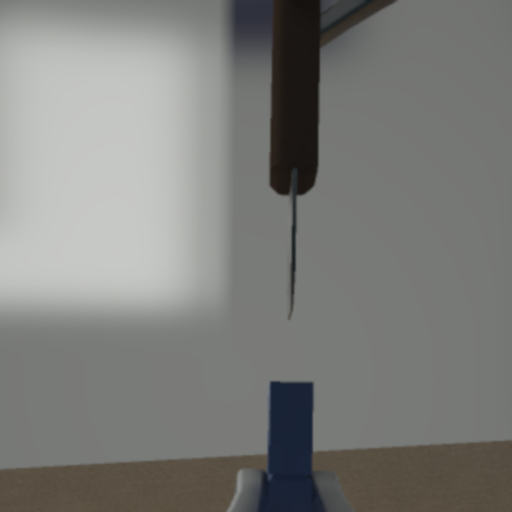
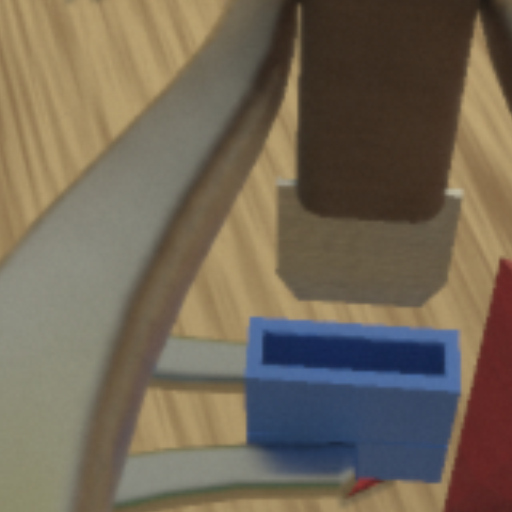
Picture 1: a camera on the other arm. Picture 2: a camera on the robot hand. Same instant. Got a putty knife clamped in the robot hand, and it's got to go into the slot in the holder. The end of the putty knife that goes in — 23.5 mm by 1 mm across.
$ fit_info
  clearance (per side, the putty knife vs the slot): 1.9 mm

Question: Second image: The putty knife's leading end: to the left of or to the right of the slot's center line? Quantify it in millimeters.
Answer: 0 mm

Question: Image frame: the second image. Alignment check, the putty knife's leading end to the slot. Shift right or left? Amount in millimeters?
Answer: 0 mm

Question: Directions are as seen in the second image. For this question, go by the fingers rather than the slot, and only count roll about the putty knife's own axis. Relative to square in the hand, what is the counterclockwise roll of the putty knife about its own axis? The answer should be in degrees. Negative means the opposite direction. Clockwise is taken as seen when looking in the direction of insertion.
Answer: 0

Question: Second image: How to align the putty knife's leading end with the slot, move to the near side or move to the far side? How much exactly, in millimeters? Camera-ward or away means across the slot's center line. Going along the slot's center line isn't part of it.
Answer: 0 mm

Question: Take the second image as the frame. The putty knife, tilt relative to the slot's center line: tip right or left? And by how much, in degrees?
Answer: 0 deg
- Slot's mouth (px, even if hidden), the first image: (288, 384)
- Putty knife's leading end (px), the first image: (290, 315)
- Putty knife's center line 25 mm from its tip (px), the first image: (292, 214)
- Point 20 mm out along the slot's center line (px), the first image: (290, 302)
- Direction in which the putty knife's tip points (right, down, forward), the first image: [-0.02, 1.00, -0.05]
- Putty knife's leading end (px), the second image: (358, 302)
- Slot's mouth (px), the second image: (353, 353)
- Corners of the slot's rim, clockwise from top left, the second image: (263, 332), (444, 344), (445, 375), (261, 363)
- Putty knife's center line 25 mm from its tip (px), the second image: (367, 214)
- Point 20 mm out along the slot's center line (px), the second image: (359, 292)
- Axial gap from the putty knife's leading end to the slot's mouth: 17 mm
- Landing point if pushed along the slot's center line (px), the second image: (353, 353)
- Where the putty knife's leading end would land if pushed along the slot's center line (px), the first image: (288, 384)

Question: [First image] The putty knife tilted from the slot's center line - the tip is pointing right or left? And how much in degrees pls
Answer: 0 deg
